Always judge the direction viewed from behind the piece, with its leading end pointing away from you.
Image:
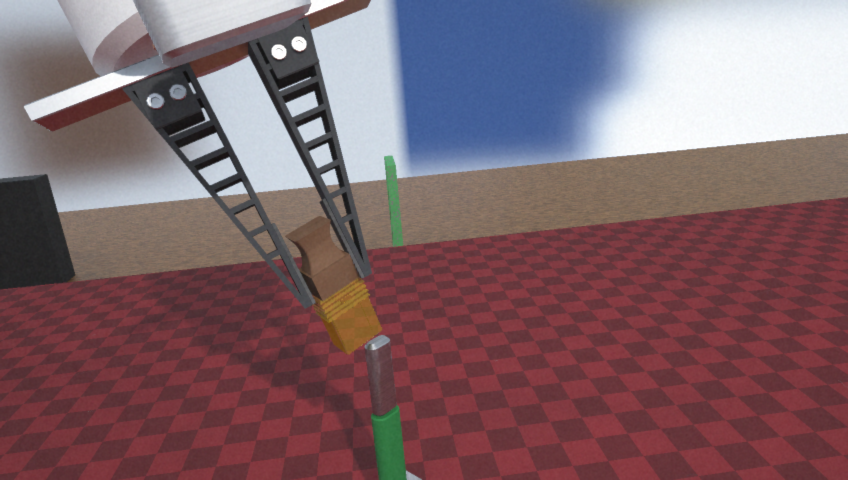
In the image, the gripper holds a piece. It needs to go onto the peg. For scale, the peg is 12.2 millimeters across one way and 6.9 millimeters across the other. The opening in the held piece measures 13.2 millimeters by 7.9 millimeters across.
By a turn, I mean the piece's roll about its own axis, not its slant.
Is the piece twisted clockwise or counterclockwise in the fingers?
counterclockwise
